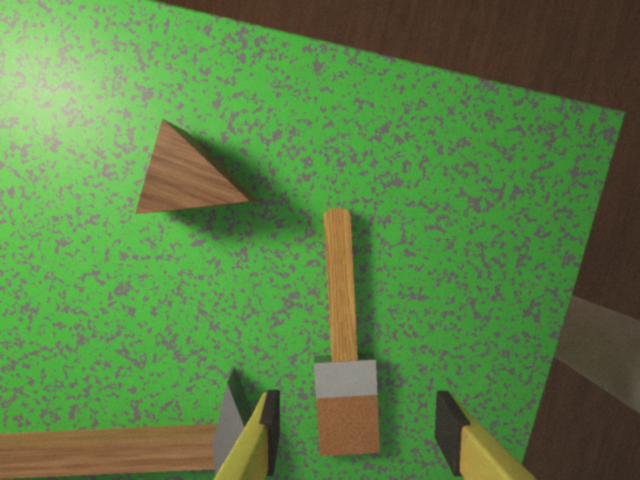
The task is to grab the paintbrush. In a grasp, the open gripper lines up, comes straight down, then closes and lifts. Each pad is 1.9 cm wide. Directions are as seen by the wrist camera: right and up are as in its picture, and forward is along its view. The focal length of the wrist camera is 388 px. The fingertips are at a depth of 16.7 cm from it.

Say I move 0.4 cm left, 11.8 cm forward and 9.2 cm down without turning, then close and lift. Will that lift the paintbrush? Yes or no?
No
